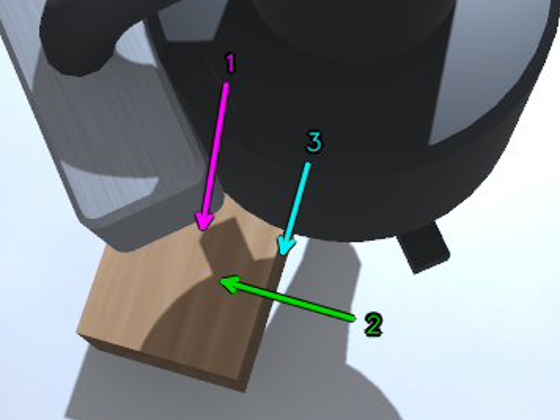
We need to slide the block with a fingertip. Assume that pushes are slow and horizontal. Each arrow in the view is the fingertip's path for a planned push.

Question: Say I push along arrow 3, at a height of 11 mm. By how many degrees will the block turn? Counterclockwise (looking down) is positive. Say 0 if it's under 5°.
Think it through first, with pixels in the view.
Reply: The push goes from (307, 164) to (283, 251).
In the view, it goes mostly down.
The center of mass is at (193, 274).
The push's line passes right of the center of mass.
Pushing down, right of the center of mass, turns it clockwise.
Answer: -23
